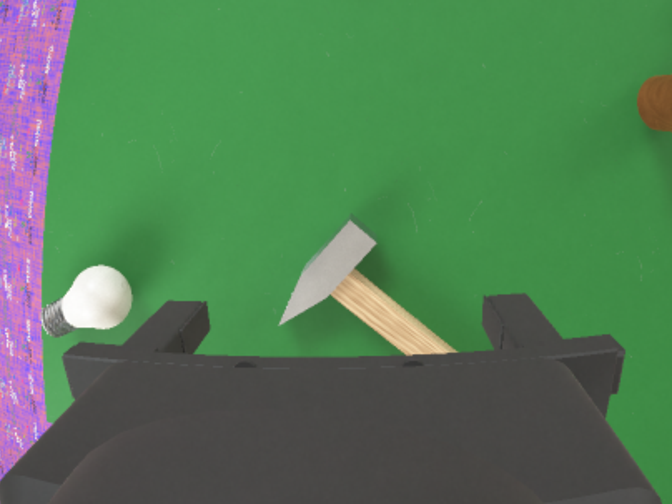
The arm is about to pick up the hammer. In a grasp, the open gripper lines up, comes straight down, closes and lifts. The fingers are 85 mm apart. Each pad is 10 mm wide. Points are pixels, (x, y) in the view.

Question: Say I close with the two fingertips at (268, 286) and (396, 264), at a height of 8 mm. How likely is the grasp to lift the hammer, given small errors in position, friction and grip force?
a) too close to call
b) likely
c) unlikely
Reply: b
